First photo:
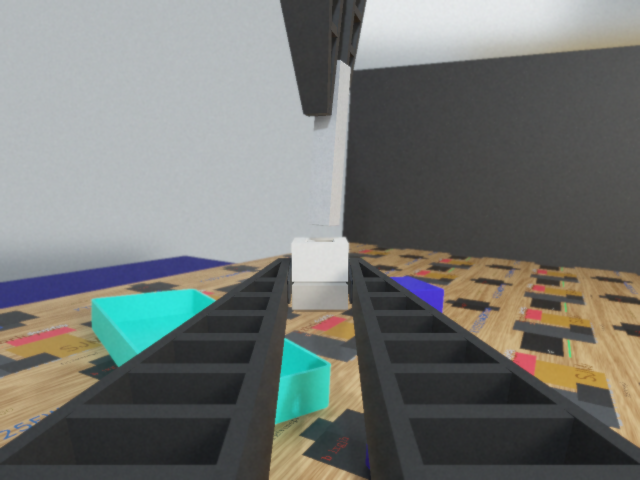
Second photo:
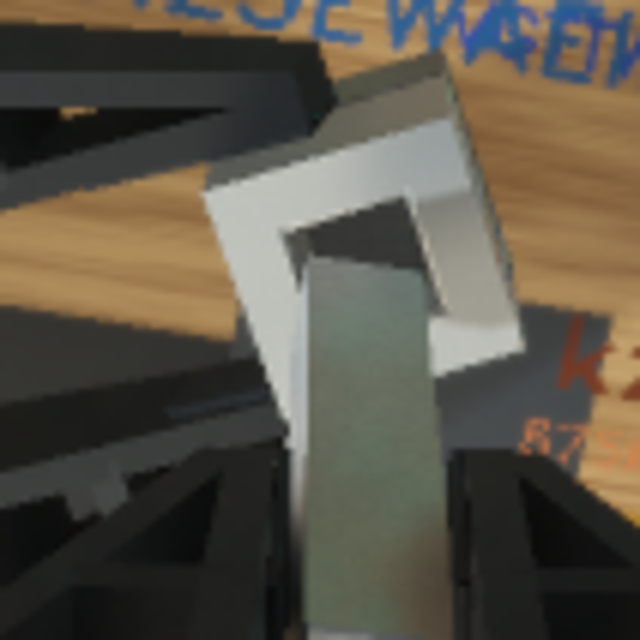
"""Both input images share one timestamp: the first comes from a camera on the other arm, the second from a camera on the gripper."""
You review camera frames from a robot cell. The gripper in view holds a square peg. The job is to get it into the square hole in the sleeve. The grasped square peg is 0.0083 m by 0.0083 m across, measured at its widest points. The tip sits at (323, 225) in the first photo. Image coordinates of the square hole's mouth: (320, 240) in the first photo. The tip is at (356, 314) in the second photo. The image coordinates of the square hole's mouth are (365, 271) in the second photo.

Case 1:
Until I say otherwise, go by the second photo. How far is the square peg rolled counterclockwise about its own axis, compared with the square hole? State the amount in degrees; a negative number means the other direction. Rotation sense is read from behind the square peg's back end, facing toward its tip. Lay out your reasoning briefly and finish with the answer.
Across its tip, its midline runs from (299, 306) to (412, 323)
Matched to the square hole, that would run from (301, 331) to (411, 298)
So it's rolled about 27° clockwise
Answer: -27
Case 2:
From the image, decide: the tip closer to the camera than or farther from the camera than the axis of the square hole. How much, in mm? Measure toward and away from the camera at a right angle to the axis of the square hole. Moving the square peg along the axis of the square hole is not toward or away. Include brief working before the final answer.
The second photo: tip at (356, 314), square hole at (365, 271)
The first photo: tip at (323, 225), square hole at (320, 240)
Let g be the gap along the axis, d the offset away from the second photo's camera, and s the offset to the right in the second photo
s ≈ -0.6 mm
In the second photo it looks 3.1 mm out along the axis: 0.31 g + 0.95 d = 3.1
In the first photo it looks 5.3 mm out along the axis: 0.99 g - 0.04 d + 0.1 s = 5.3
Solving: g = 5.5 mm, d = 1.5 mm
Answer: 1.5 mm farther
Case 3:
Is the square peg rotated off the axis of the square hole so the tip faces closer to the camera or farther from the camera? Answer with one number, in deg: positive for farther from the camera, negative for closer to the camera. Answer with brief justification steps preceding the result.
Tip at (356, 314)
30 mm back along its center line: (362, 498)
If it were straight, that would be at (352, 470)
The difference has a component of 28.3 px farther from the camera
At about 14.83 px/mm, that's 28.3 / 14.83 = 1.9 mm
Its back end leans asin(1.9 / 30) = 4° that way, so its tip points closer to the camera
Answer: -4
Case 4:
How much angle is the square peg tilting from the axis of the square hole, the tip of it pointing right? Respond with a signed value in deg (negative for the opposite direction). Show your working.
Tip at (356, 314)
30 mm back along its center line: (362, 498)
If it were straight, that would be at (352, 470)
The difference has a component of 11.0 px right
At about 16.19 px/mm, that's 11.0 / 16.19 = 0.7 mm
Its back end leans asin(0.7 / 30) = 1° that way, so its tip points left
Answer: -1
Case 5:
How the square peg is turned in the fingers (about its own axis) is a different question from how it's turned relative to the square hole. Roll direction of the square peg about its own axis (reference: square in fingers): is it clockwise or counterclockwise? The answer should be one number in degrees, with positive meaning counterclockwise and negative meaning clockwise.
-9
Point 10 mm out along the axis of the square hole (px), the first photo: (320, 212)
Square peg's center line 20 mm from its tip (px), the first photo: (327, 167)
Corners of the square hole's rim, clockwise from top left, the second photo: (286, 233), (405, 197), (443, 309), (325, 344)
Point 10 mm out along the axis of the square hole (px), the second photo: (364, 314)
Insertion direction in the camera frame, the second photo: [-0.04, -0.33, 0.94]
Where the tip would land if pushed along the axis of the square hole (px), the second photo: (356, 291)
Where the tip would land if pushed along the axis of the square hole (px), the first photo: (323, 240)
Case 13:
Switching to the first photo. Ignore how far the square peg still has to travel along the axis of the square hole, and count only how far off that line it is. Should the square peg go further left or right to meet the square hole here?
left
